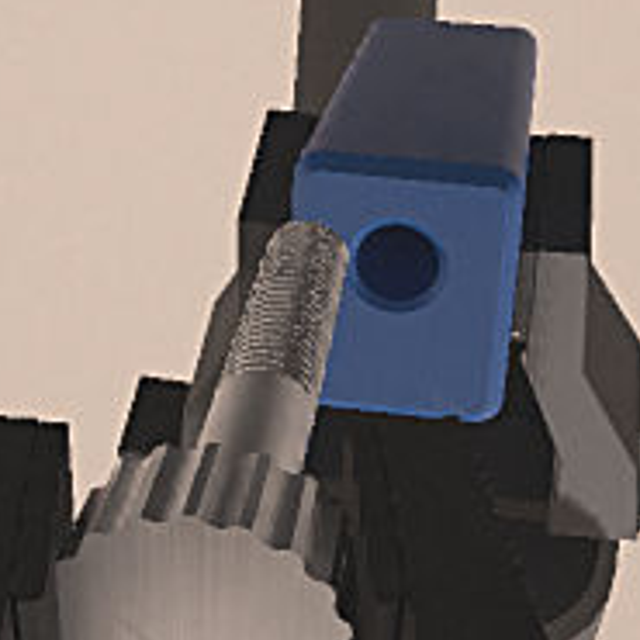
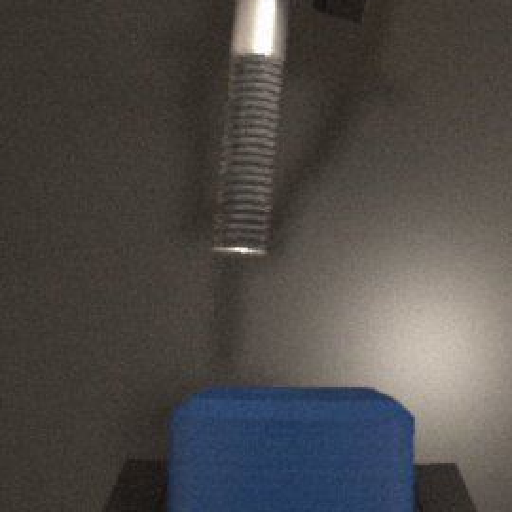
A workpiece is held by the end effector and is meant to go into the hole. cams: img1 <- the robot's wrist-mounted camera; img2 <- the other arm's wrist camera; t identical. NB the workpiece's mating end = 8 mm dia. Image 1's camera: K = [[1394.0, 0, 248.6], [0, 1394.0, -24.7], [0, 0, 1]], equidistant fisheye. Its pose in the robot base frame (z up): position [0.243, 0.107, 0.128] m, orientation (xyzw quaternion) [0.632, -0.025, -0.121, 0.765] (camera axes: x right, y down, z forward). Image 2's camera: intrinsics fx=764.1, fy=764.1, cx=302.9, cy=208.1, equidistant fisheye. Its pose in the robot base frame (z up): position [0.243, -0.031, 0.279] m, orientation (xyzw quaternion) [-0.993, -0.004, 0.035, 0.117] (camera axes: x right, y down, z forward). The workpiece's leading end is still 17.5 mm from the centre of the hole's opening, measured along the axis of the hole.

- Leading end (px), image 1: (307, 256)
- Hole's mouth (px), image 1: (396, 266)
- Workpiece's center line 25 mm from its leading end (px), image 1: (267, 395)
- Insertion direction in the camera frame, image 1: [0.22, -0.22, 0.95]
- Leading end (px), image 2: (239, 254)
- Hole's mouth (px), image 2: (287, 390)
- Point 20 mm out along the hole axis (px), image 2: (290, 227)
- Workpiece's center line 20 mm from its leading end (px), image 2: (252, 110)
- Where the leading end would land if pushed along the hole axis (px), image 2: (237, 386)
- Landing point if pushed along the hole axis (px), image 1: (337, 188)

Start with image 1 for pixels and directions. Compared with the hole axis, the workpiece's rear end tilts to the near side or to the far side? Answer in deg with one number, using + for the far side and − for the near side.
0.7

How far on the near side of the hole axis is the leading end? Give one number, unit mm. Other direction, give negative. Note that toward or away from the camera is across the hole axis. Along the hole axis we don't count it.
6.3

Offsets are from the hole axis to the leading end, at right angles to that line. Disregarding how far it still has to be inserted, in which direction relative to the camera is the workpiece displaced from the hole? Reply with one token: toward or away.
toward

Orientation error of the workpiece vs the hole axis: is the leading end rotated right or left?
Left

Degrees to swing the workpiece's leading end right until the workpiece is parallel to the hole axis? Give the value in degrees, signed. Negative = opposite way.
3.9

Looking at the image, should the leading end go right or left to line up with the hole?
Right

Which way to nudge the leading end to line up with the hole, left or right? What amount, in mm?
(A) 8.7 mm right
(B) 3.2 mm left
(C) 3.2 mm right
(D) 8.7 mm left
A

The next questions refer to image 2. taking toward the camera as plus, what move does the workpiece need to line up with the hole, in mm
+8.6 mm

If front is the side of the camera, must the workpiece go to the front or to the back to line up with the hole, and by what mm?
To the front, 8.6 mm.

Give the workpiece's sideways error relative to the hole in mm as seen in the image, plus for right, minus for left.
-6.4 mm

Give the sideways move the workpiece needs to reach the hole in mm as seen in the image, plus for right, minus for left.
+6.4 mm

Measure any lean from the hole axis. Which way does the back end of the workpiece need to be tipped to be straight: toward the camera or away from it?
The back end needs to be tipped away from the camera.

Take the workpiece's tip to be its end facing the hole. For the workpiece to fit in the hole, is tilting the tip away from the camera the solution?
No
